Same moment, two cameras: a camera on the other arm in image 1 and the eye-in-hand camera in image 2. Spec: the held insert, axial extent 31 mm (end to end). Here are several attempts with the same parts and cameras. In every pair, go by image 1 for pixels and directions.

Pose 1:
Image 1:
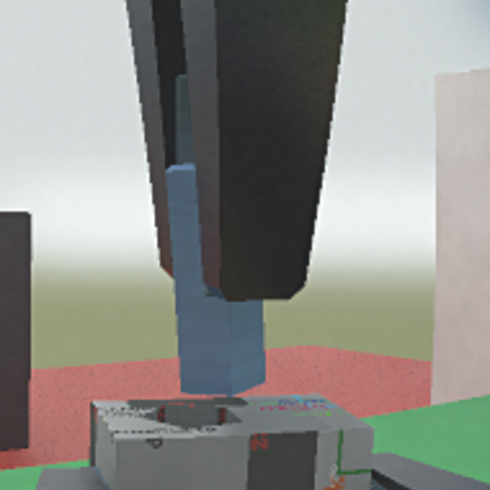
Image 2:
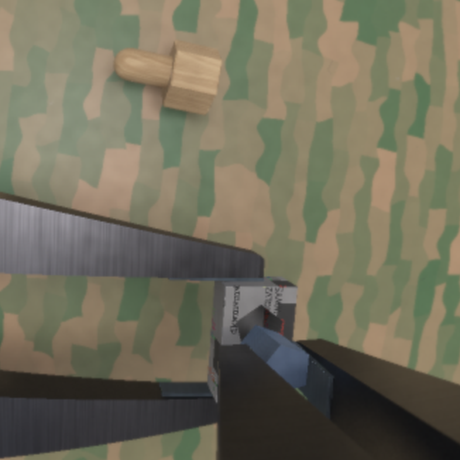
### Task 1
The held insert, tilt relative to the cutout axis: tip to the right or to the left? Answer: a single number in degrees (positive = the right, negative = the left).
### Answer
5

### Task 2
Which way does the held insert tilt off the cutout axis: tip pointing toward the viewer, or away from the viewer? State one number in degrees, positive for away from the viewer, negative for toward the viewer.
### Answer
5

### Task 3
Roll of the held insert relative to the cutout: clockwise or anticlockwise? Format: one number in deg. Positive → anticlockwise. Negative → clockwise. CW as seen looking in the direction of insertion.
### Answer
17

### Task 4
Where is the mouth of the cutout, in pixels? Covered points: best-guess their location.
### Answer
[192, 415]

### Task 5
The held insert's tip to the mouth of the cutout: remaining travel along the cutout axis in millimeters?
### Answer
5 mm

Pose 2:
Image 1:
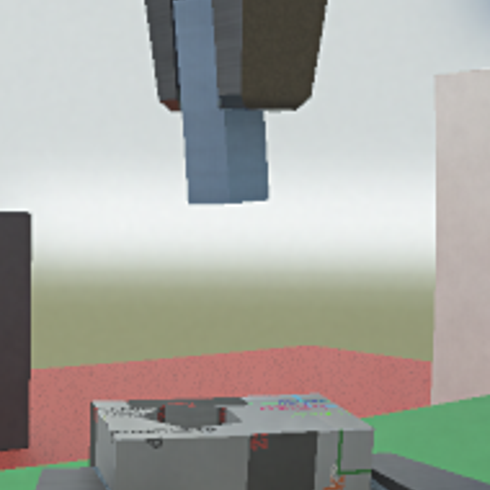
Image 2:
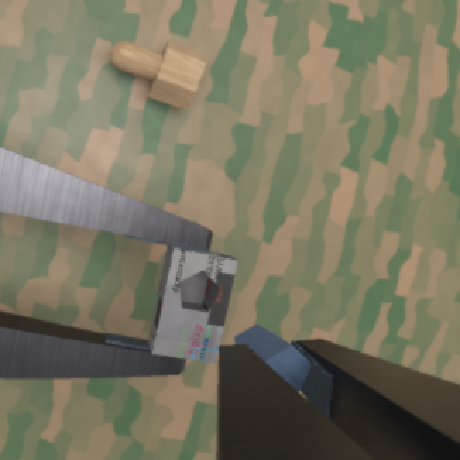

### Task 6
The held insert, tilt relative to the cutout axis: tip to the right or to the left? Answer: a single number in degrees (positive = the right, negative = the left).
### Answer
4

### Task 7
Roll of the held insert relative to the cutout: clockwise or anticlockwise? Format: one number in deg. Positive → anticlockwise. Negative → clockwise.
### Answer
4

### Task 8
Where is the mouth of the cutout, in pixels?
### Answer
[192, 415]

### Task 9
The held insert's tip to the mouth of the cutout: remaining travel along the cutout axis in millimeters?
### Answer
29 mm

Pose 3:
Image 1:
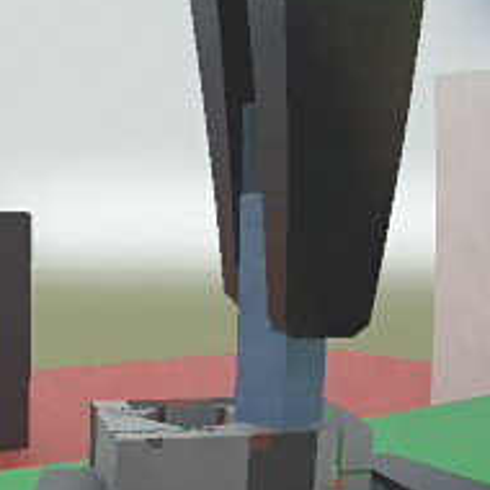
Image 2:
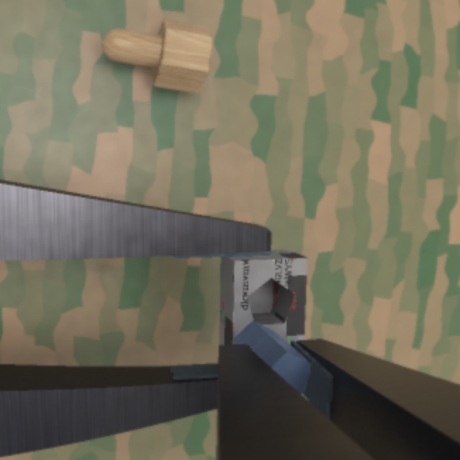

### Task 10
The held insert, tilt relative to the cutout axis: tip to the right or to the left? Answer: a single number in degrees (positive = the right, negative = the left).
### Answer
0

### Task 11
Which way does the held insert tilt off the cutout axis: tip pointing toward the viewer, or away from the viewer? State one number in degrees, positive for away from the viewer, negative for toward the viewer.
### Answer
0

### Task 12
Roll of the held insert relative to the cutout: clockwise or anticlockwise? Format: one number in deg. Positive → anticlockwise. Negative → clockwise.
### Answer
7

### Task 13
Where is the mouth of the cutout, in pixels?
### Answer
[192, 415]

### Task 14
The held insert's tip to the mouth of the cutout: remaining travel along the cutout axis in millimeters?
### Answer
0 mm

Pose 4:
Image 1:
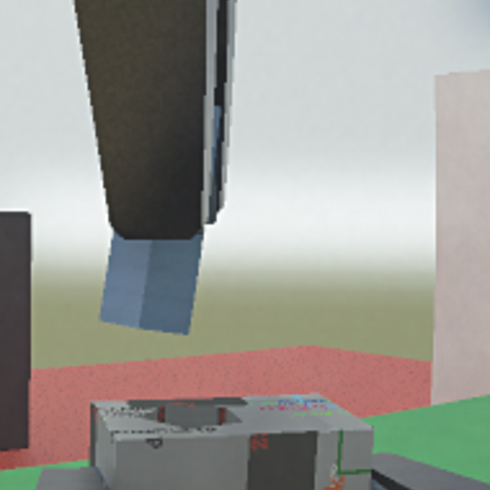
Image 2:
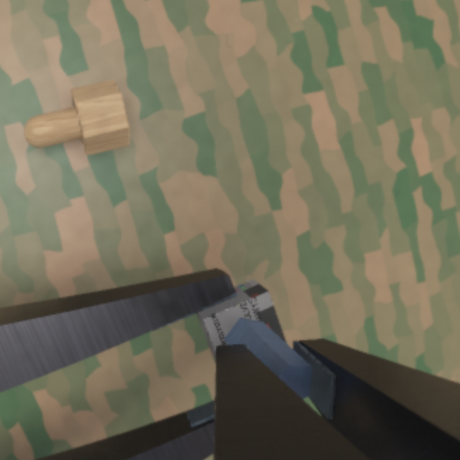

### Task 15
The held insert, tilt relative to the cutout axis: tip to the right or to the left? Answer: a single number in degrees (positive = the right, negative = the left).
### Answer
-8

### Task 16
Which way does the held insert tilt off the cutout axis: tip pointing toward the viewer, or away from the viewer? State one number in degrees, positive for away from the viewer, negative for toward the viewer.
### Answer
-7

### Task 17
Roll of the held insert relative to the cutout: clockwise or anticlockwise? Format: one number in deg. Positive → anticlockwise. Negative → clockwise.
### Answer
-3

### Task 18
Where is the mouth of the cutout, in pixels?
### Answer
[192, 415]

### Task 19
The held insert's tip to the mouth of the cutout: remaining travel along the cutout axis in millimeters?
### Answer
13 mm
